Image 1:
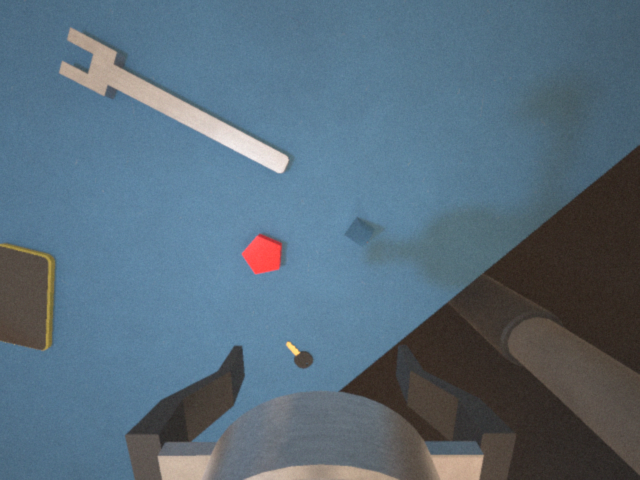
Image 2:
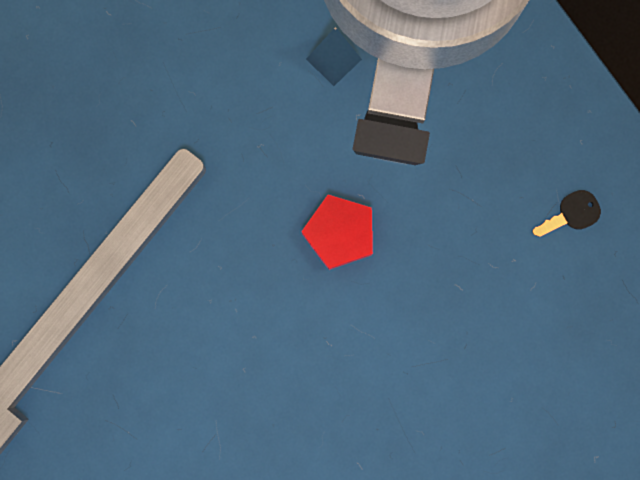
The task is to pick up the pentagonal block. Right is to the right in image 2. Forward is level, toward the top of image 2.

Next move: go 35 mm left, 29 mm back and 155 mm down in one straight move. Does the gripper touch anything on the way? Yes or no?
No
